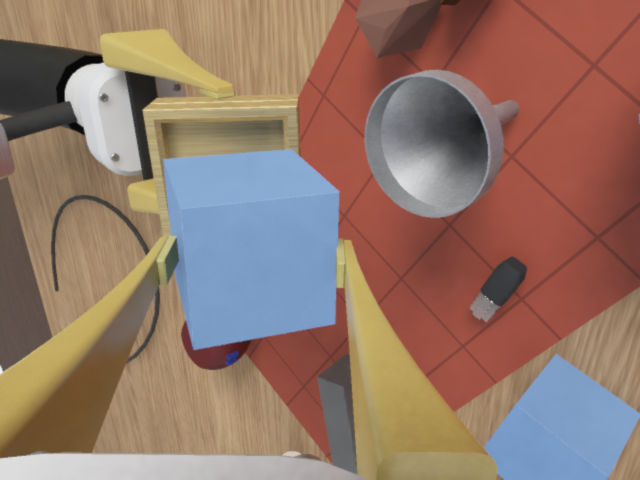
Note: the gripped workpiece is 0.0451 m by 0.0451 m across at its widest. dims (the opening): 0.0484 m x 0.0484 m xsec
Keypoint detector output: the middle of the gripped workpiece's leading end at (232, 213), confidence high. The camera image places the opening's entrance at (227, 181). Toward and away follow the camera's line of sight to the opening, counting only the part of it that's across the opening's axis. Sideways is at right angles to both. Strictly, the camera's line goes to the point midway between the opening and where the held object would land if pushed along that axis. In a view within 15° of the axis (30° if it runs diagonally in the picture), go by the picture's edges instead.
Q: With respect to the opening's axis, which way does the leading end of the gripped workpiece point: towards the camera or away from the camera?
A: away
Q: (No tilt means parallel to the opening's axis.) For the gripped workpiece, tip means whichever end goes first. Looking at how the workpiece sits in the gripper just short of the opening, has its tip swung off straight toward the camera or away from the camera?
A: Its tip has swung 9° away from the camera.
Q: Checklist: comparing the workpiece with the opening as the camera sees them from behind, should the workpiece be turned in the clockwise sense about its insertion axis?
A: No
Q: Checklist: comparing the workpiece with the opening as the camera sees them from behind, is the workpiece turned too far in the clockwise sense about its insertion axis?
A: Yes
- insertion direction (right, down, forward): [-0.01, -0.44, 0.90]
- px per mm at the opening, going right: 2.5
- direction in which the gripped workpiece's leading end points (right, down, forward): [-0.33, -0.40, 0.86]
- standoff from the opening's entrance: 2.90 cm
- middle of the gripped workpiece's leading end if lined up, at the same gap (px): (215, 208)
